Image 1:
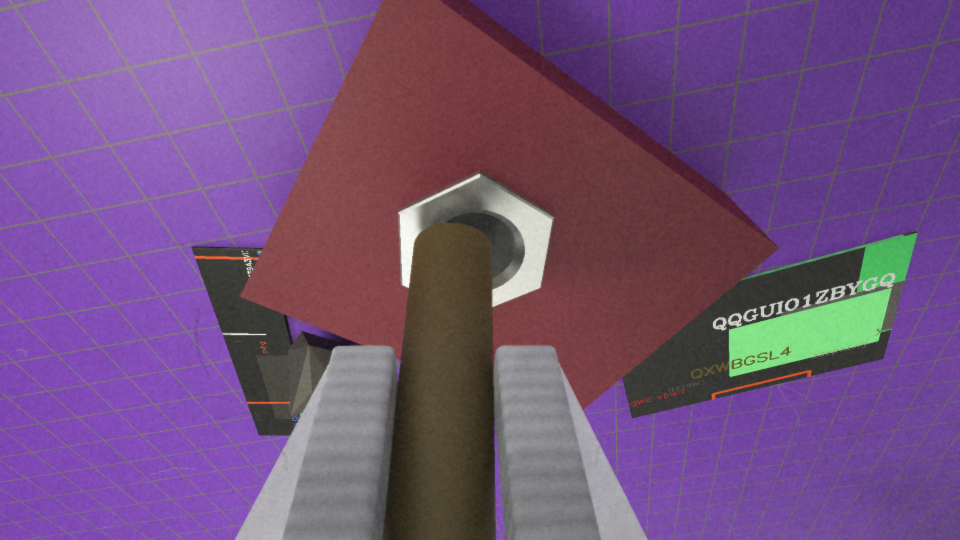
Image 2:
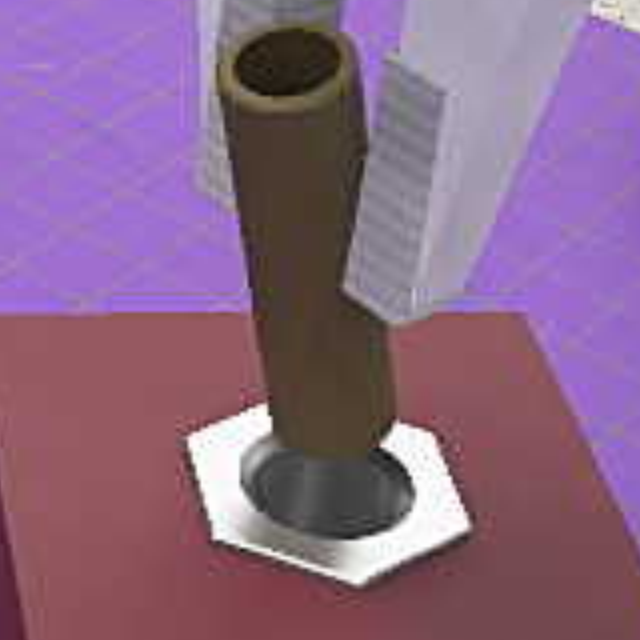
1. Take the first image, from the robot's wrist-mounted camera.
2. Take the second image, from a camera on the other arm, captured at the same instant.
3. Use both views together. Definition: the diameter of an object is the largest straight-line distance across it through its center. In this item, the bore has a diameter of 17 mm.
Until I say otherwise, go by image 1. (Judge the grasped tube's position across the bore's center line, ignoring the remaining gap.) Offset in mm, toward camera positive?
5 mm

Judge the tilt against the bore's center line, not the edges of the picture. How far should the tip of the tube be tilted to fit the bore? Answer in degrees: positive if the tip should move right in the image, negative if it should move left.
-3°

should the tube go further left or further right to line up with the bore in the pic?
further right

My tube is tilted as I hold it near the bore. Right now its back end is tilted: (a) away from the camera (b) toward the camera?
a

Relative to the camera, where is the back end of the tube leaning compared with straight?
Away from the camera

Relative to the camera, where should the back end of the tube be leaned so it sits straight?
Toward the camera
